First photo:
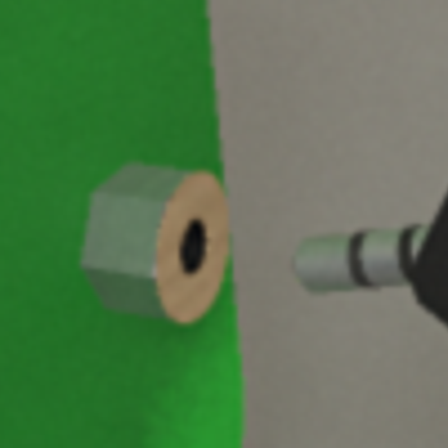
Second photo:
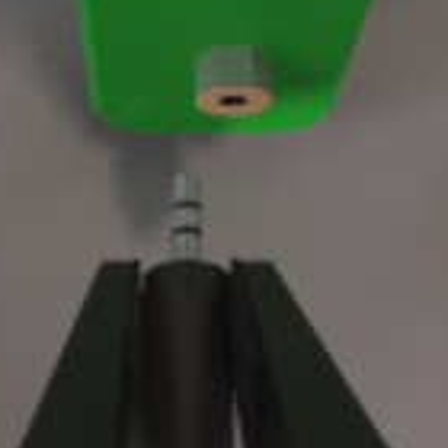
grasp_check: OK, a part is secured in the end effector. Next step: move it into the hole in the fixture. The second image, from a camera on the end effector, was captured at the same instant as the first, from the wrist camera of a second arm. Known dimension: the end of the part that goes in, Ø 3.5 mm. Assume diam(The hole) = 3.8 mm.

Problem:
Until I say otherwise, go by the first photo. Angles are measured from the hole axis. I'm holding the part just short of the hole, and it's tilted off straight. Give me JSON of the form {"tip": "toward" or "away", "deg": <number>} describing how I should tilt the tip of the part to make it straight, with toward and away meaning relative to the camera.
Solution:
{"tip": "toward", "deg": 7}
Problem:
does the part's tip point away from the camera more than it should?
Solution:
yes
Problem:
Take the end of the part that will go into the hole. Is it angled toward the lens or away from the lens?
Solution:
Away from the lens
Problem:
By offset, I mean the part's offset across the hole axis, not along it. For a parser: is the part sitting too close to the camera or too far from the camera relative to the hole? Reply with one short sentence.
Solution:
It is too close to the camera.
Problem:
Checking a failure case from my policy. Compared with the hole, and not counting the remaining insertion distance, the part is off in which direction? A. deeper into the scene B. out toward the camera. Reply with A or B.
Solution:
B
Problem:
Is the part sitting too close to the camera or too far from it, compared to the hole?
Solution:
Too close
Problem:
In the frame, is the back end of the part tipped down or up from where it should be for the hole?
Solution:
up
